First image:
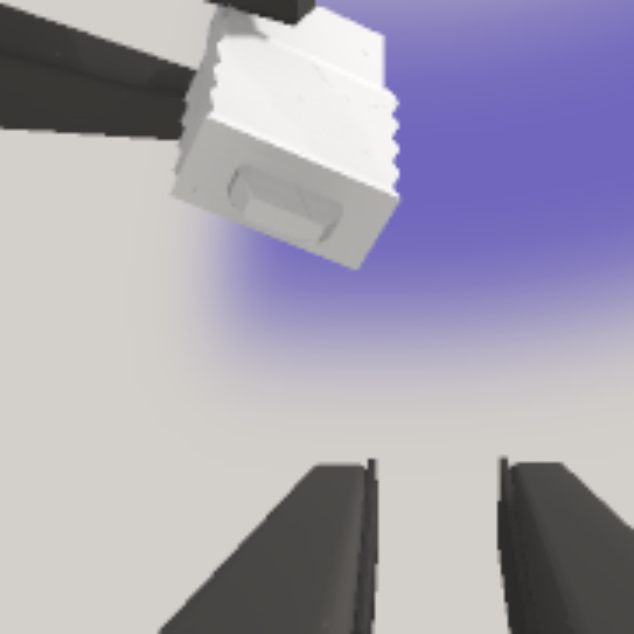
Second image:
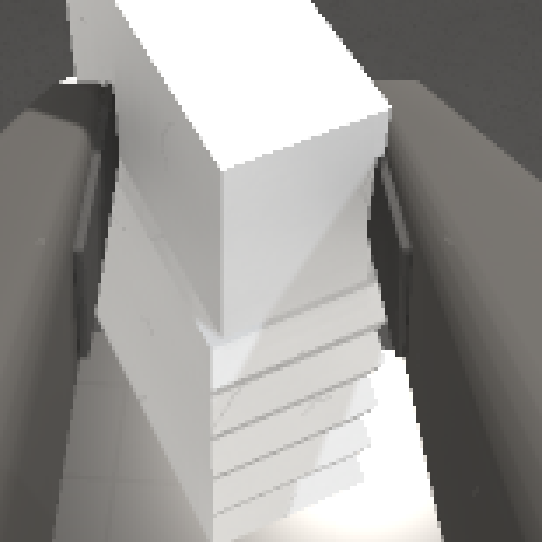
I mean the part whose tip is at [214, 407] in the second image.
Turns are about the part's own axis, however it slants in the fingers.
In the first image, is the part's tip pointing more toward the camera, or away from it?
toward
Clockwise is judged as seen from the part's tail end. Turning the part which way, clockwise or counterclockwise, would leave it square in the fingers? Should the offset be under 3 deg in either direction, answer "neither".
clockwise
